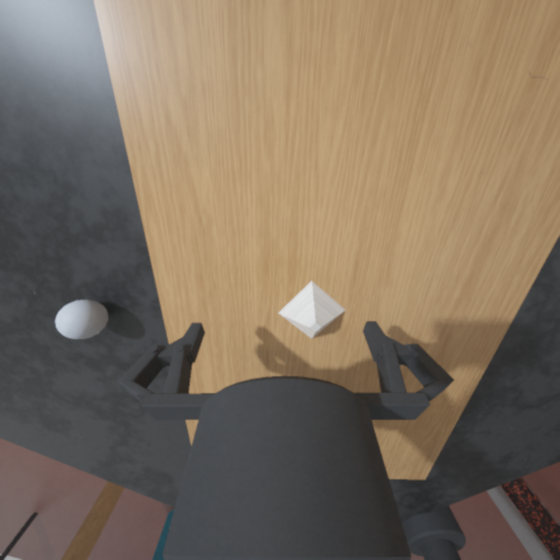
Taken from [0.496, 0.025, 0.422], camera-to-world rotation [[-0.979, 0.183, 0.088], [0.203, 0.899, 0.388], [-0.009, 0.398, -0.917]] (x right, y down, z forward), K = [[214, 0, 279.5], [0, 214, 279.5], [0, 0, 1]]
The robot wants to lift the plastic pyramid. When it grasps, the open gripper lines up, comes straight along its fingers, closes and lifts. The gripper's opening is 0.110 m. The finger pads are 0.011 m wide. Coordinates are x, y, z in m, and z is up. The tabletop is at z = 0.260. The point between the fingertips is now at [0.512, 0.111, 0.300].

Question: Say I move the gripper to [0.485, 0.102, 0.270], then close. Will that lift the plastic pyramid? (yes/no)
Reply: no
